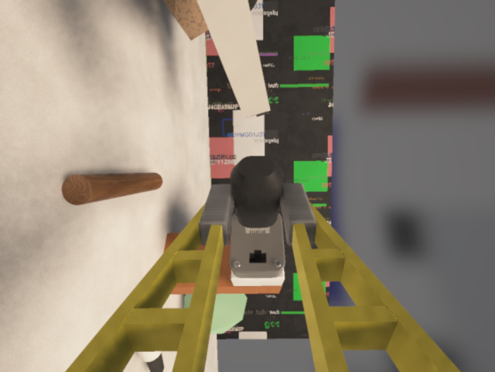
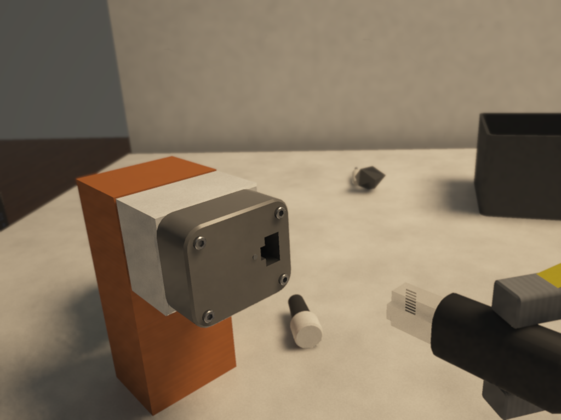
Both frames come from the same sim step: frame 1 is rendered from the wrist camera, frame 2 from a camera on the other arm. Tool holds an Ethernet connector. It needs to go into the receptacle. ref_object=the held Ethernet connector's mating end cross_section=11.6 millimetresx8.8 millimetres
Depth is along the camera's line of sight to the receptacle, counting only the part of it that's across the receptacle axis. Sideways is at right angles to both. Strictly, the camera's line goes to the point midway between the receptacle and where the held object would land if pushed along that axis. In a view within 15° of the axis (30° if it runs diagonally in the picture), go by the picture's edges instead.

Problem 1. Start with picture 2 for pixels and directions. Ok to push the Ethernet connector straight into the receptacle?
Yes. It's lined up and straight, so push it straight in.
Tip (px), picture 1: [257, 227]
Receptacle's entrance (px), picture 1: [257, 257]
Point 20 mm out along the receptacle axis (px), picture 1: [257, 249]
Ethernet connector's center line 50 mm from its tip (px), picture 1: [256, 168]
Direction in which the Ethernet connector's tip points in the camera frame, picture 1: [0.02, 0.54, 0.84]
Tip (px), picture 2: [397, 303]
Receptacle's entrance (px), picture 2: [272, 249]
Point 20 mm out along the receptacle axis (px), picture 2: [310, 265]
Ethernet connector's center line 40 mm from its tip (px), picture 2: [539, 365]
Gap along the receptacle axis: 55.7 mm
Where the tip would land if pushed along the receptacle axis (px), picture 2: [272, 248]
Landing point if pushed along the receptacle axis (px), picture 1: [258, 257]
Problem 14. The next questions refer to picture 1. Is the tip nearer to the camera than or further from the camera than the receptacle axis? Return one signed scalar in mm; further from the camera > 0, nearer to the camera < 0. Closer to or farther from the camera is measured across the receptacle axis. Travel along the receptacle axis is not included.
0.0
